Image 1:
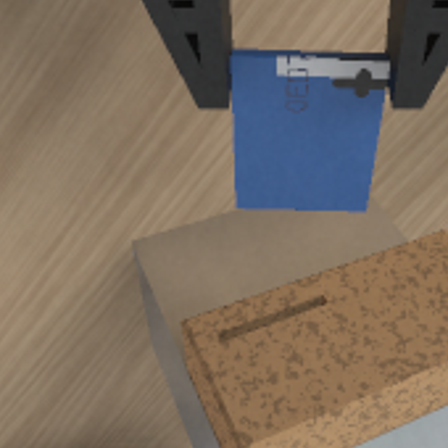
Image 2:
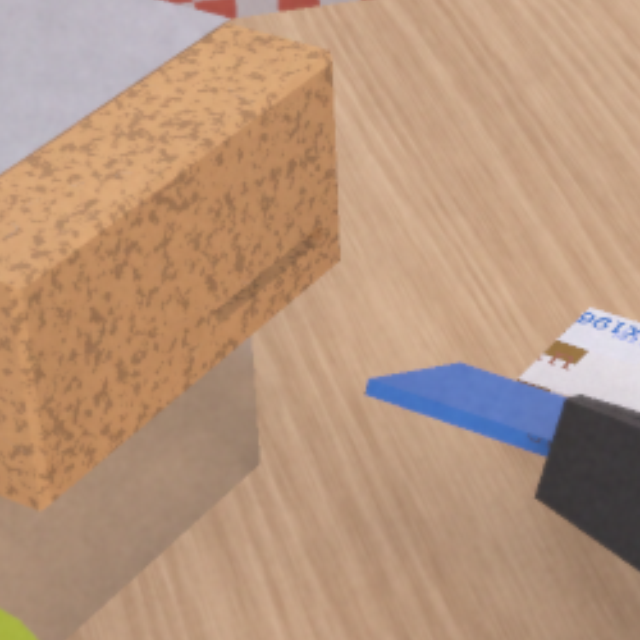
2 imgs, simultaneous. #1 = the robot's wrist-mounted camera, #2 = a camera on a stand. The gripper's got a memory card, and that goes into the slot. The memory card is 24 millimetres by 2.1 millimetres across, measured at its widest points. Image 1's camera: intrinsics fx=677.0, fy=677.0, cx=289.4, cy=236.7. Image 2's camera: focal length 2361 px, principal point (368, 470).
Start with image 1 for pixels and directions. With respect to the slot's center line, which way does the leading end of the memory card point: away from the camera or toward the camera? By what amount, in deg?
0 degrees

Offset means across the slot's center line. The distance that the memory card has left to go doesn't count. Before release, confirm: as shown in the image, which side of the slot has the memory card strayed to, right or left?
Right

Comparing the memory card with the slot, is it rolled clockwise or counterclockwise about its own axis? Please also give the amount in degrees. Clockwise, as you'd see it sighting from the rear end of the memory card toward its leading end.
26 degrees clockwise

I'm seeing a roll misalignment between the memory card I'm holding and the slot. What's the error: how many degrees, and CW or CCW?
26° CW

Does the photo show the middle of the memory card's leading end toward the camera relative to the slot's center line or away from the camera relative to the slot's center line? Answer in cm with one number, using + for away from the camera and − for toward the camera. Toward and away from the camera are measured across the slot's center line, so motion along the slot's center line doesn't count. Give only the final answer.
0.61

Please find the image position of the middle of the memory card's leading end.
(301, 207)

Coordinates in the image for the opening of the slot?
(273, 317)

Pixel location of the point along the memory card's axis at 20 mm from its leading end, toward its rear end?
(306, 118)

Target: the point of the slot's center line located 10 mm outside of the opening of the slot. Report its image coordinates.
(274, 287)

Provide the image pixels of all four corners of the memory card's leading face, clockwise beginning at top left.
(236, 201), (365, 204), (366, 212), (235, 209)

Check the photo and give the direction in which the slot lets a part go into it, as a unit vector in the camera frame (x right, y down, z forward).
[-0.03, 0.69, 0.73]

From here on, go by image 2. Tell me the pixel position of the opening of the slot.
(270, 274)

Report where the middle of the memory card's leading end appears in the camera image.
(413, 377)

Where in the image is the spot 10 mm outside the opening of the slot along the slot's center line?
(333, 295)

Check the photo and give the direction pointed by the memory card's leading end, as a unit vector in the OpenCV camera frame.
[-0.84, -0.30, 0.44]

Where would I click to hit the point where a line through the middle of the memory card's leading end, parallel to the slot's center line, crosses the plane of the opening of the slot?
(242, 320)

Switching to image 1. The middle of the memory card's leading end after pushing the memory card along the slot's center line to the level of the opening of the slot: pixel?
(295, 295)

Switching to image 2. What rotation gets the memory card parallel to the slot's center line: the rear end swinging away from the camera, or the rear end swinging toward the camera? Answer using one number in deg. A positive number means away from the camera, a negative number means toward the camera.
0
